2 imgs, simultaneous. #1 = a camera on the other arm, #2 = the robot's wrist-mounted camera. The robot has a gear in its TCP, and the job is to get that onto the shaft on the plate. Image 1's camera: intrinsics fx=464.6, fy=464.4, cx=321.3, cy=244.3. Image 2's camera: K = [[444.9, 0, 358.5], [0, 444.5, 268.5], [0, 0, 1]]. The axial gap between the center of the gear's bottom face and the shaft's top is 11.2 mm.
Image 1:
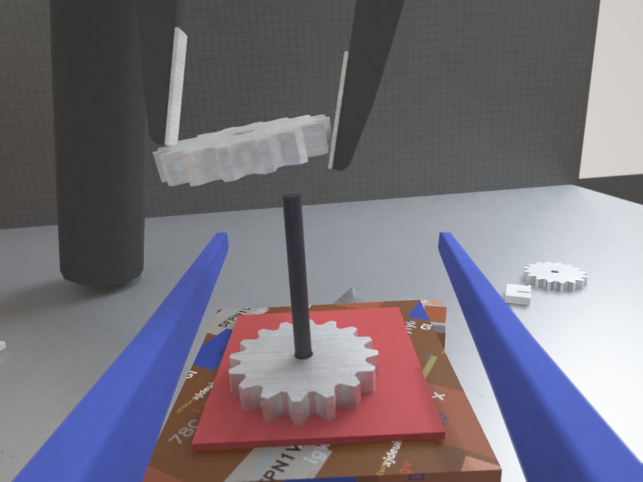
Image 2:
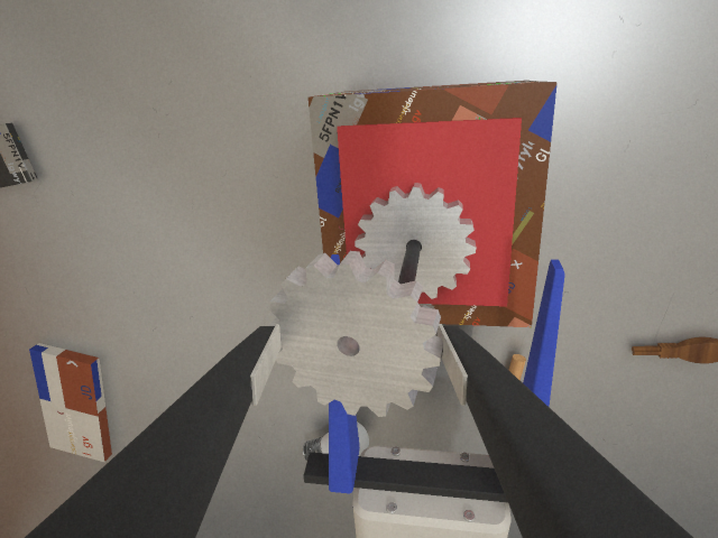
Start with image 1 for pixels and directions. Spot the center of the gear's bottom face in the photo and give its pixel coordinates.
(249, 160)
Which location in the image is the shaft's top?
(291, 195)
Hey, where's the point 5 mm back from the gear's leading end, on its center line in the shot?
(245, 143)
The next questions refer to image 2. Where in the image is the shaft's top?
(400, 308)
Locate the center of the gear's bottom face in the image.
(357, 330)
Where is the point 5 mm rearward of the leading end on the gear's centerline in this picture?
(351, 339)
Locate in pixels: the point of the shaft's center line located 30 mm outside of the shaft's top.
(388, 366)
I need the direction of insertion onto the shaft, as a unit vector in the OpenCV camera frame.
[0.19, -0.39, 0.90]
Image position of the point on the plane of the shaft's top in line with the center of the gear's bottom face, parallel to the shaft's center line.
(364, 311)
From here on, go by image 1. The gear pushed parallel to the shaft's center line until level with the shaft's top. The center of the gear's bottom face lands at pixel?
(253, 198)
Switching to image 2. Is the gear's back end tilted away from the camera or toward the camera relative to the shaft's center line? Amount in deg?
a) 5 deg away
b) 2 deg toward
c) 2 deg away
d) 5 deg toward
a
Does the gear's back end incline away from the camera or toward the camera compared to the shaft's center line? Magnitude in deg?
away, 5 deg
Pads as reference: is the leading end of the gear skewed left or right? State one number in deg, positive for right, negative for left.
+18
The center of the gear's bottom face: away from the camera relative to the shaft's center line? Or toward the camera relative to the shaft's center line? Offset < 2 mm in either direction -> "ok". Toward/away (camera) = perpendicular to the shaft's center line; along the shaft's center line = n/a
away
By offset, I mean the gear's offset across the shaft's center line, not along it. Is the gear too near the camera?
No
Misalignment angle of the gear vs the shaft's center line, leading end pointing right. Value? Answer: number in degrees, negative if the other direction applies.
+6
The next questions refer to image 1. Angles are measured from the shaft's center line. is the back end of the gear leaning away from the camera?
no
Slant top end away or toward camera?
away
